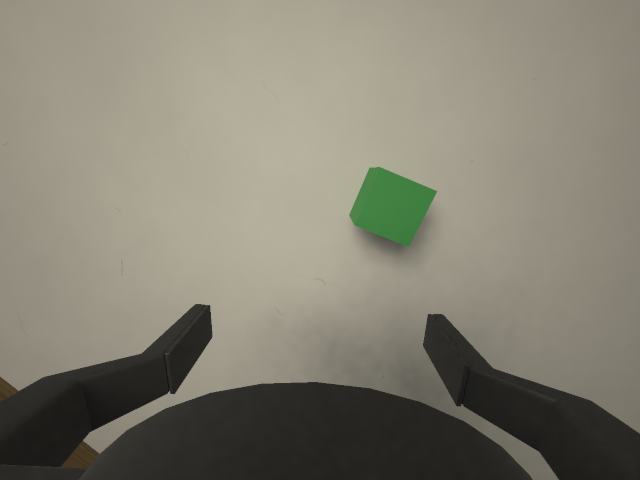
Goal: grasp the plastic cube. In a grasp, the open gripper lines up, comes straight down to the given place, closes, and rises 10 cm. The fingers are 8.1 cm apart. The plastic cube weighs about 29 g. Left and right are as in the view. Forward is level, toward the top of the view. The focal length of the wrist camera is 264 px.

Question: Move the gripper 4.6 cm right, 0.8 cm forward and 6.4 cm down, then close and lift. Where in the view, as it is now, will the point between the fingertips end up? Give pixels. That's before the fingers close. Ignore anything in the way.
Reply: (397, 253)

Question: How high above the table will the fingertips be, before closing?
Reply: 1.5 cm

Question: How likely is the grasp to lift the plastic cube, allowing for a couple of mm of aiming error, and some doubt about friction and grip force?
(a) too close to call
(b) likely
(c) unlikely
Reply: c

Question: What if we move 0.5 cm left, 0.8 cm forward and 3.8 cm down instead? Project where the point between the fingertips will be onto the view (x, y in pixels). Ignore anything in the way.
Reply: (309, 268)

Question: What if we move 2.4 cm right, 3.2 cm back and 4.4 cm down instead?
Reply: (361, 331)

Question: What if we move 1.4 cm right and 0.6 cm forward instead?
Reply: (356, 312)

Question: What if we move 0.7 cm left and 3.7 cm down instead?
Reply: (307, 283)
